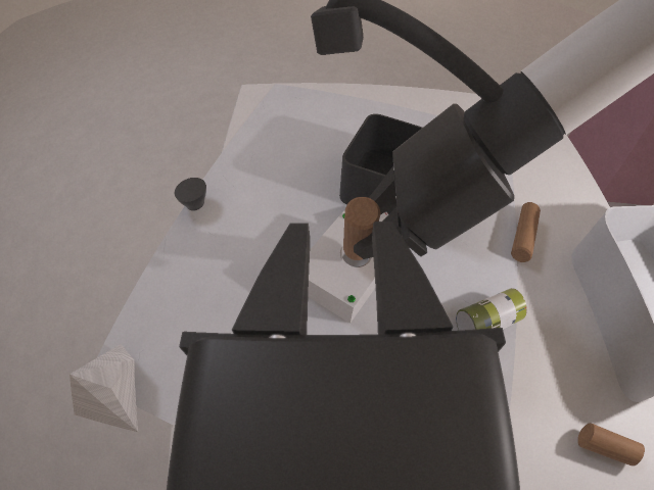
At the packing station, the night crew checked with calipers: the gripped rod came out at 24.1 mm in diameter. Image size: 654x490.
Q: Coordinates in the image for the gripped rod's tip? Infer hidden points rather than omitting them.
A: [357, 247]

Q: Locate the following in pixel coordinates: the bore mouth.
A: [356, 253]

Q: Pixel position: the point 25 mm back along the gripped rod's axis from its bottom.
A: [358, 238]

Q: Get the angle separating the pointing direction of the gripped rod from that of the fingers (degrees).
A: 47

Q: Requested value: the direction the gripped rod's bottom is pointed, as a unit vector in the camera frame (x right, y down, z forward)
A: [0.02, 0.31, 0.95]

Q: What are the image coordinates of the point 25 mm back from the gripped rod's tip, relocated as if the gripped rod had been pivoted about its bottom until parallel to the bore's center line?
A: [359, 230]

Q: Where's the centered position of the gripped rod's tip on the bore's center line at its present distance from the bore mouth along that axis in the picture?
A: [357, 247]

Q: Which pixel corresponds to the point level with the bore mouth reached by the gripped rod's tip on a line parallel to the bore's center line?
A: [356, 253]

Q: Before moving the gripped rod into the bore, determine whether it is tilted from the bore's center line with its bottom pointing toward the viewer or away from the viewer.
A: away

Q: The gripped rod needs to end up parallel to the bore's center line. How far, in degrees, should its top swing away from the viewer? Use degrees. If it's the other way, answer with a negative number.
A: +17
